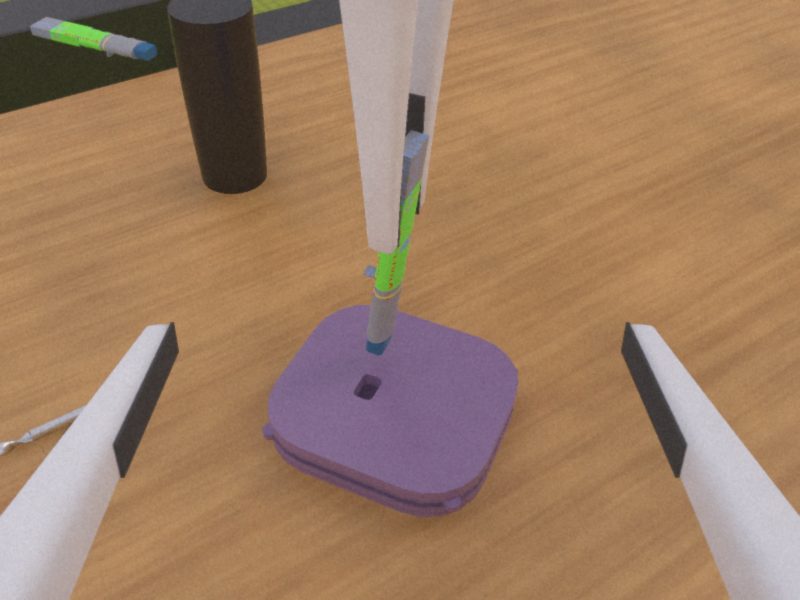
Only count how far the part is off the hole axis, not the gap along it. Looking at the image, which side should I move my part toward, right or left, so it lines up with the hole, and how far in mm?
Left, 3.3 mm
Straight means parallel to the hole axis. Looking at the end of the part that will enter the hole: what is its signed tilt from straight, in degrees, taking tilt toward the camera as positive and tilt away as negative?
2°
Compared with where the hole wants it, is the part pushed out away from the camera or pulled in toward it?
Pushed out
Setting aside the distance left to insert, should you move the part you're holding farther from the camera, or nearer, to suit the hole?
Nearer
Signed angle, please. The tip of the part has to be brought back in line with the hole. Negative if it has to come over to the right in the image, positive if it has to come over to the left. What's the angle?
-6°
